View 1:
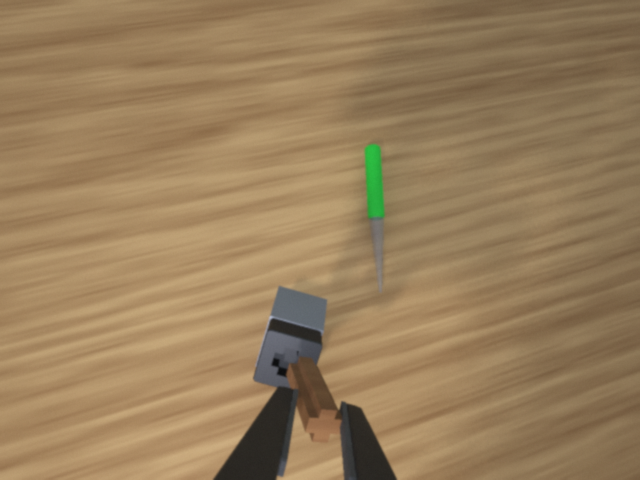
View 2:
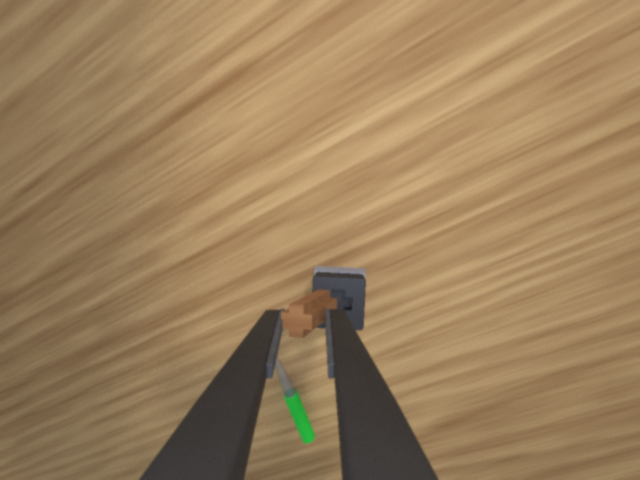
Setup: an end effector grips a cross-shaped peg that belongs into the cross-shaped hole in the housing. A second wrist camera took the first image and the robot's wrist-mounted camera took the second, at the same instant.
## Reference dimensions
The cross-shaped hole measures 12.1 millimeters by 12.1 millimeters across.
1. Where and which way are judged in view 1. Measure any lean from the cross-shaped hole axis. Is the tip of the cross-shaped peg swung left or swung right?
It's swung left.
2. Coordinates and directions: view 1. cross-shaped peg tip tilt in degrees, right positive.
-14
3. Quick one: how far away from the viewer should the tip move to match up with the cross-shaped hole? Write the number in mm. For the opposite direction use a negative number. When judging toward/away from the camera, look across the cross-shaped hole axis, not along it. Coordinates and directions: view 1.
-1
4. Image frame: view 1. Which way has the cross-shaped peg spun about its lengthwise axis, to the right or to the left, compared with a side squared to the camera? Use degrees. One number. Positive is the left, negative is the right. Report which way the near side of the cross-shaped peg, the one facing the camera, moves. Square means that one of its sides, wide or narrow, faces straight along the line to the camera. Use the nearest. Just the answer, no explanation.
-34
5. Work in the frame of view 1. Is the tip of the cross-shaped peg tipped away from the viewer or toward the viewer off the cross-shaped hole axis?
toward
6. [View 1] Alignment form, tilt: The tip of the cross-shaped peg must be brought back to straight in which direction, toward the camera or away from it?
The tip must be brought back 3° away from the camera.
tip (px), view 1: (302, 370)
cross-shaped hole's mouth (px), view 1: (287, 363)
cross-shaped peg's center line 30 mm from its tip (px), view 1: (322, 420)
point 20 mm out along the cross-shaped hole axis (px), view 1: (284, 389)
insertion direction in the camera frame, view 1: [-0.02, -0.15, 0.99]
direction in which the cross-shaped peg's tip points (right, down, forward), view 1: [-0.25, -0.22, 0.94]
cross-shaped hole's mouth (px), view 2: (338, 303)
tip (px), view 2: (323, 303)
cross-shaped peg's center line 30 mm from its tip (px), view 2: (299, 319)
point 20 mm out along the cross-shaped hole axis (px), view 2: (337, 314)
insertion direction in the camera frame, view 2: [0.07, -0.05, 1.00]
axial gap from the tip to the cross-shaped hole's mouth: 2 mm
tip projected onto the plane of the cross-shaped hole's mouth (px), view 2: (324, 302)
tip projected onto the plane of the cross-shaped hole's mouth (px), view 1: (302, 367)
